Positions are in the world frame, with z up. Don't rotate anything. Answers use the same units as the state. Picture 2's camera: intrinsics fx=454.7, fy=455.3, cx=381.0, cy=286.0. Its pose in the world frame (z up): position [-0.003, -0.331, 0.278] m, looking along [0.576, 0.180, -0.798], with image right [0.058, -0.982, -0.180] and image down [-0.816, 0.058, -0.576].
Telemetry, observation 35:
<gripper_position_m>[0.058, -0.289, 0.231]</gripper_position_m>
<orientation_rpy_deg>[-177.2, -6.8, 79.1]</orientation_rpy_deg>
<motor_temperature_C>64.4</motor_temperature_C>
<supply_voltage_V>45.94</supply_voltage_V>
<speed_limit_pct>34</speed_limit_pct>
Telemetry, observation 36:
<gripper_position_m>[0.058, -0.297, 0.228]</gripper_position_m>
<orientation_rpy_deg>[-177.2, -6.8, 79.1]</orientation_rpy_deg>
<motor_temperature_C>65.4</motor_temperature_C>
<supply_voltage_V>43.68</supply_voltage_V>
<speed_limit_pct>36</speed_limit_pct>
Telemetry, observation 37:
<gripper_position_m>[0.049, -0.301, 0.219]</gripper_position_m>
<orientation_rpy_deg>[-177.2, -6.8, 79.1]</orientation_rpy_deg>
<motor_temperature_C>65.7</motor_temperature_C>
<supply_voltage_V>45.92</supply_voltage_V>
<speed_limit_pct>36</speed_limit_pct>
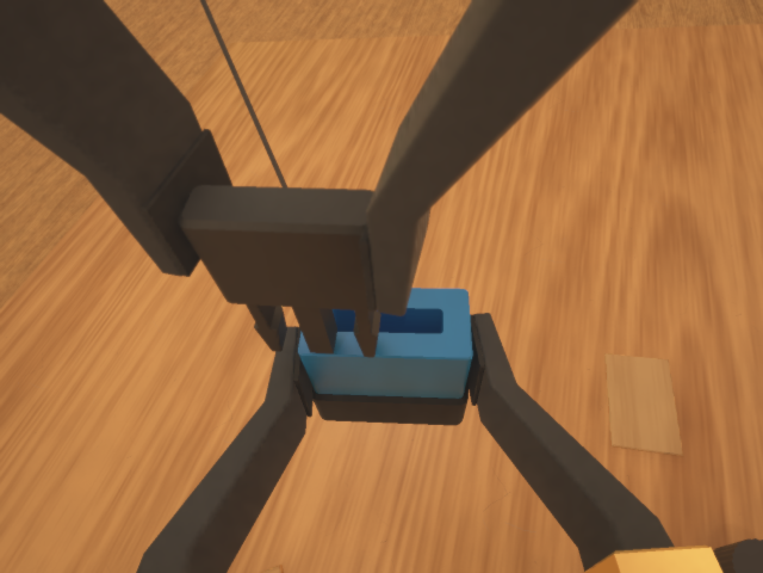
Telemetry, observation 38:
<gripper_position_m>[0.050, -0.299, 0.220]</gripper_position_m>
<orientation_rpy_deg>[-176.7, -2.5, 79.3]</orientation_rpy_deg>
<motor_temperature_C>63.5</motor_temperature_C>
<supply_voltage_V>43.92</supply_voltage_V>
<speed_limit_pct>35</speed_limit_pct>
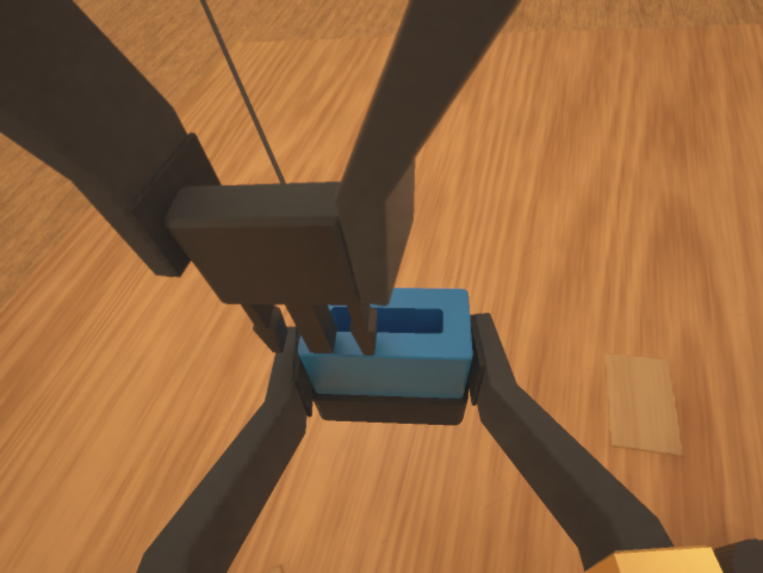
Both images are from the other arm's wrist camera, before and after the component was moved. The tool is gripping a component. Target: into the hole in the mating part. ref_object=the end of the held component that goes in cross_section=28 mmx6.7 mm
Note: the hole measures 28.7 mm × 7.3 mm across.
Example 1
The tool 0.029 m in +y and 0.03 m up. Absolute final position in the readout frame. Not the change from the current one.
[0.050, -0.270, 0.250]

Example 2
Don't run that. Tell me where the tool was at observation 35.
[0.058, -0.289, 0.231]
